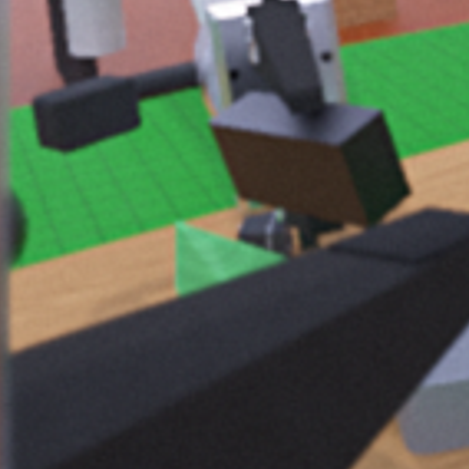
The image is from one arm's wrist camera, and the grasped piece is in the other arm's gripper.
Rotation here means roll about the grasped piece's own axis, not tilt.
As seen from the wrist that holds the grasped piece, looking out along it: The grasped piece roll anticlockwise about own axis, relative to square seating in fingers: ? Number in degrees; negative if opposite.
-14

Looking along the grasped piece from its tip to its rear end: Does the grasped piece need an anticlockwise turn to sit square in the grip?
no
